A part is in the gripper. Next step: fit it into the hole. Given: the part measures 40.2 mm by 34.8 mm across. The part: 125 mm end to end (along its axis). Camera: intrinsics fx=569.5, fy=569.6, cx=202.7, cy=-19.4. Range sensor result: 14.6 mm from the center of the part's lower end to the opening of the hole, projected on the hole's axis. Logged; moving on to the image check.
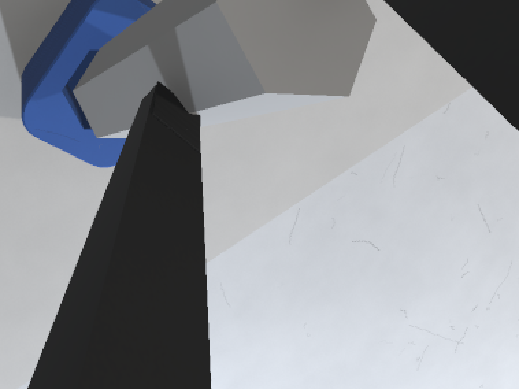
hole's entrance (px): (110, 89)
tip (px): (123, 93)
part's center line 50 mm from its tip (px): (169, 71)
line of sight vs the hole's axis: 24 deg
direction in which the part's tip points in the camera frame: [-0.42, 0.31, 0.85]
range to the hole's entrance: 24.8 cm
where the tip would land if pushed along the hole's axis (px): (117, 79)
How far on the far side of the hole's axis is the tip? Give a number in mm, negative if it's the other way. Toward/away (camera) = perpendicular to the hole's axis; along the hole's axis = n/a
-3.0
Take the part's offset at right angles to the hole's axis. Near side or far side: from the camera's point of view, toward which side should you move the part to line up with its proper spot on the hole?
Far side
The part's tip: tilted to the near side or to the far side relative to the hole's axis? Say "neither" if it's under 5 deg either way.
far side
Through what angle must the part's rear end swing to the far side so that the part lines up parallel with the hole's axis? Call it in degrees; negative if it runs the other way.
25
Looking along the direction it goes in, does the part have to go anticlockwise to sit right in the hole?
Yes
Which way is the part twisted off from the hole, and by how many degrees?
Clockwise, 4°
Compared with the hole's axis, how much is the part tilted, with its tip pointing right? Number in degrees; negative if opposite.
-18
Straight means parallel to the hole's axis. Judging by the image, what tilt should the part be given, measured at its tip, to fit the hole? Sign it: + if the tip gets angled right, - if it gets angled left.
18°
